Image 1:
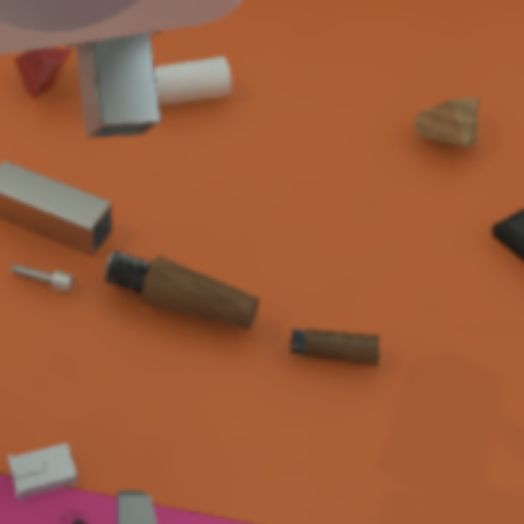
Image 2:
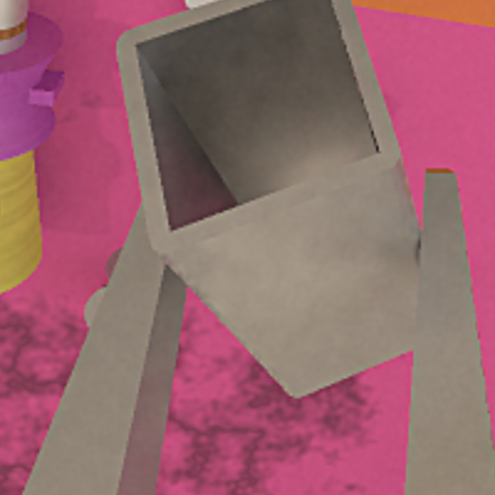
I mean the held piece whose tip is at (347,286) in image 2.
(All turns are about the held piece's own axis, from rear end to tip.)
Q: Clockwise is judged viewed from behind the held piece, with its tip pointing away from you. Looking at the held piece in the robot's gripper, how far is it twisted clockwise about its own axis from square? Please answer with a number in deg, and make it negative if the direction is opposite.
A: -22

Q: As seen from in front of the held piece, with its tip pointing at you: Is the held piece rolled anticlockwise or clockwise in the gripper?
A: clockwise

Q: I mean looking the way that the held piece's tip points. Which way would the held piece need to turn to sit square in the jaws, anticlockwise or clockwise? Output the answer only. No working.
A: clockwise
